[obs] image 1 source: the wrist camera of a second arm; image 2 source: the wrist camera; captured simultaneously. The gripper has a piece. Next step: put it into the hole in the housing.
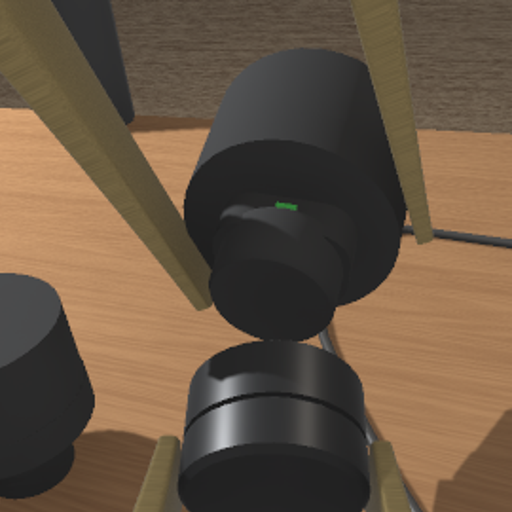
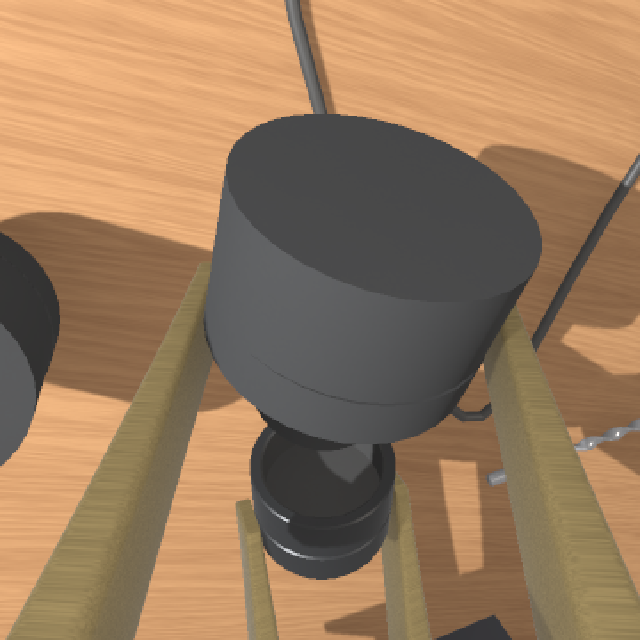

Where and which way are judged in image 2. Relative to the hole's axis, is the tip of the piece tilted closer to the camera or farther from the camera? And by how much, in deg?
Farther, 2°

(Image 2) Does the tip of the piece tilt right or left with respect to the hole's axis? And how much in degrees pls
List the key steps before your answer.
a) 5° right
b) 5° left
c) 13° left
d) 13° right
Tip at [316, 393]
50 mm back along its center line: [384, 203]
If it were straight, that would be at [316, 189]
The difference has a component of 67.9 px right
At about 6.11 px/mm, that's 67.9 / 6.11 = 11.1 mm
Its back end leans asin(11.1 / 50) = 13° that way, so its tip points left
So: c

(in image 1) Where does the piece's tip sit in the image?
[269, 304]

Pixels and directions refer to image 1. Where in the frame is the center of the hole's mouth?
[275, 398]

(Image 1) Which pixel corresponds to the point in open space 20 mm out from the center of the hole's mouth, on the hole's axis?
[277, 326]

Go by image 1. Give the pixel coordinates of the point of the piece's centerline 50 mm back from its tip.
[313, 153]

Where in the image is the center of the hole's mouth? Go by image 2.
[323, 459]

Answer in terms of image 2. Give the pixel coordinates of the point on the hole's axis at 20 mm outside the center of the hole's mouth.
[323, 404]

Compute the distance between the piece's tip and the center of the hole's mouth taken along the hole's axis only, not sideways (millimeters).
25.6 mm

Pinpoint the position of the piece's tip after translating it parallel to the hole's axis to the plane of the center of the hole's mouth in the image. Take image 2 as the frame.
[317, 465]

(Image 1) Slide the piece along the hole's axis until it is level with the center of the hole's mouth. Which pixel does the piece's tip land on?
[266, 394]

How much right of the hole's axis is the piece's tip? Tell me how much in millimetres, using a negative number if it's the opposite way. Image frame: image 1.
-1.9

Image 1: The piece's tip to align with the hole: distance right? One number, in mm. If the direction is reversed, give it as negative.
+1.9
